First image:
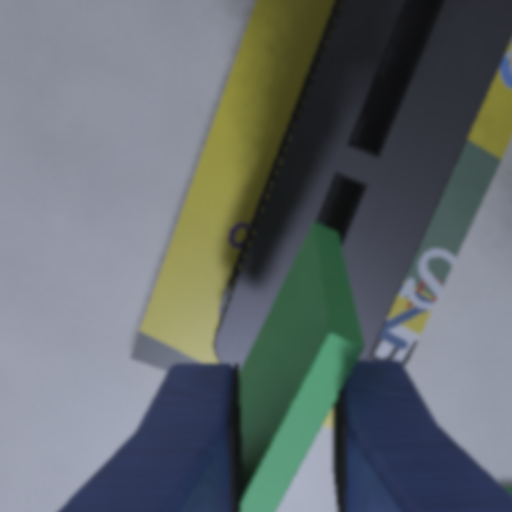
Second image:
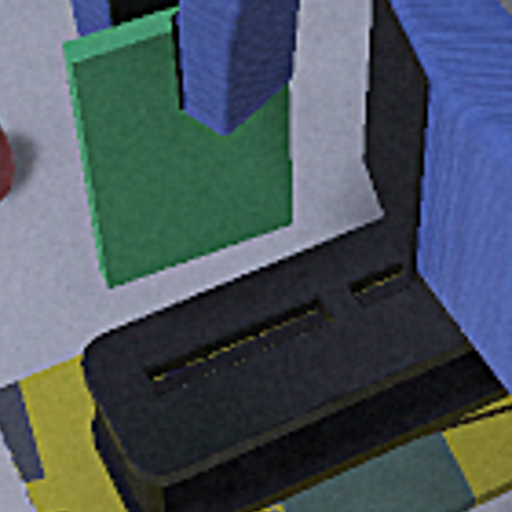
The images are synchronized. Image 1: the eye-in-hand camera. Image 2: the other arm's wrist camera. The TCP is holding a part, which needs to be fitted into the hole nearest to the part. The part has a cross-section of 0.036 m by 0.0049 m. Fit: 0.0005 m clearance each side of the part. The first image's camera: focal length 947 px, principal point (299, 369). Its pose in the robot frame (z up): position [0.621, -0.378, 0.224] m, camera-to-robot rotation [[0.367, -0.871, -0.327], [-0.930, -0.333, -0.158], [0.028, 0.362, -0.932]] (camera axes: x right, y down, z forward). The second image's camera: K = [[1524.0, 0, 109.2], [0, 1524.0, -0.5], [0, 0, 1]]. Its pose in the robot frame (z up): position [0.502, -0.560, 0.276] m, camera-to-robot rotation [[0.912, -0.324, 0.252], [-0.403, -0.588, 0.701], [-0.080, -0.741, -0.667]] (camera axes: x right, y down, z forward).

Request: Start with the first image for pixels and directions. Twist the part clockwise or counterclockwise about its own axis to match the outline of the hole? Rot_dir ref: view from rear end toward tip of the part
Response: Counterclockwise
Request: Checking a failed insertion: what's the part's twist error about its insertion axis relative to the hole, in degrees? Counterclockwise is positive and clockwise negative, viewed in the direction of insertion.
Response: -4°
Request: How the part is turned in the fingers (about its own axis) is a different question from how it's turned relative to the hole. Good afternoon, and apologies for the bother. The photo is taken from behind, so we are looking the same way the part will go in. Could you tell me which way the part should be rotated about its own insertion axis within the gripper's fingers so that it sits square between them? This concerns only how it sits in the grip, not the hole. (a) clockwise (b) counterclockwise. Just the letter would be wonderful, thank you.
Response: b
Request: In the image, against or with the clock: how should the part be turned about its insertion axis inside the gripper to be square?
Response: against the clock
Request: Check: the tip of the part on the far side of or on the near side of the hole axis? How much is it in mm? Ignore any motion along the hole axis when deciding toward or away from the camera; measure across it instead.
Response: Far side, 1.9 mm
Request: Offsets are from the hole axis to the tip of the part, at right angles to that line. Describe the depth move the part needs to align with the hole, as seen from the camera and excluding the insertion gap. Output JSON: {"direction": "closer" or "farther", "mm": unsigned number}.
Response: {"direction": "closer", "mm": 1.9}
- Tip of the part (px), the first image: (282, 313)
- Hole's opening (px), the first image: (316, 263)
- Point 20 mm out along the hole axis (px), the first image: (321, 290)
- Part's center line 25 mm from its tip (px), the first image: (283, 363)
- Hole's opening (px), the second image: (240, 343)
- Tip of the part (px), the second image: (197, 247)
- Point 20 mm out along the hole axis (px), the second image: (238, 278)
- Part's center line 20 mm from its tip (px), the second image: (190, 175)
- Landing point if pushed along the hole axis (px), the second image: (202, 330)
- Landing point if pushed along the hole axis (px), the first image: (281, 276)
